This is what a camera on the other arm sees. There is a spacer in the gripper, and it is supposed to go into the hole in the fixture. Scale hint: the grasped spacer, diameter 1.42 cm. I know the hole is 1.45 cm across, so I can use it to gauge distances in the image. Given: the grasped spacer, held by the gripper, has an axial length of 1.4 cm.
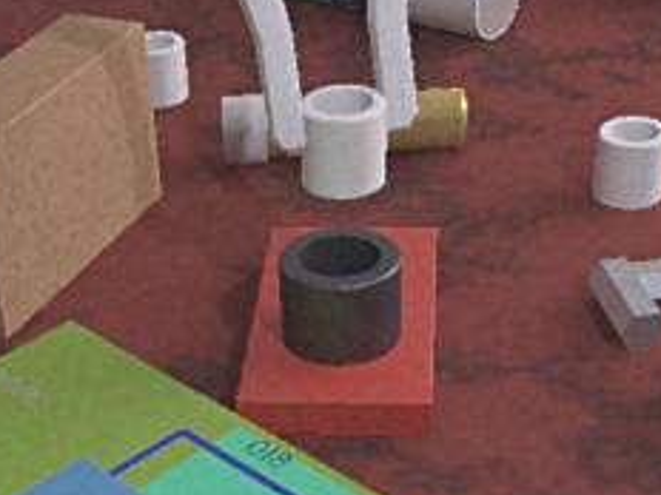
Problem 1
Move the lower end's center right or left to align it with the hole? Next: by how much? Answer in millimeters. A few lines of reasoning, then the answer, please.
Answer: Lower end at [343, 178], hole at [339, 255]
Gap along the axis ≈ 12.0 mm
Pushed straight in, it lands at [344, 240]
Its miss has a component of 5.1 px right
Scale that way ≈ 5.73 px/mm
Offset = 5.1 / 5.73 = 0.9 mm
So: 0.9 mm left
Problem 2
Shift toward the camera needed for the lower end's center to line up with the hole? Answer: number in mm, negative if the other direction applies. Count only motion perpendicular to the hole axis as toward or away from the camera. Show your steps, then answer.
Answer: Lower end at [343, 178], hole at [339, 255]
Gap along the axis ≈ 12.0 mm
Pushed straight in, it lands at [344, 240]
Its miss has a component of 15.4 px away from the camera
Scale that way ≈ 2.84 px/mm
Offset = 15.4 / 2.84 = 5.4 mm
So: 5.4
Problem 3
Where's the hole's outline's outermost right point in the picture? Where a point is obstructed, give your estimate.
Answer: [381, 254]
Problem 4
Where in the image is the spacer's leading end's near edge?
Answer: [343, 198]
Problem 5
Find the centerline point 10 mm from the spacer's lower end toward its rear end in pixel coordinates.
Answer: [342, 124]
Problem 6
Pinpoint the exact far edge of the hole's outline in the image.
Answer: [339, 235]
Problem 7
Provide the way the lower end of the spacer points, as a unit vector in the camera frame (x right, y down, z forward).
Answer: [0.09, 0.77, 0.63]
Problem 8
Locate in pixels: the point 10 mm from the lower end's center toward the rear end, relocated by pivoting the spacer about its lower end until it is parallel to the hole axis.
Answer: [342, 124]
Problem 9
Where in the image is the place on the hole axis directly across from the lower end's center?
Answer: [338, 193]
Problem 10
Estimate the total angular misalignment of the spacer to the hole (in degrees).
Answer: 1
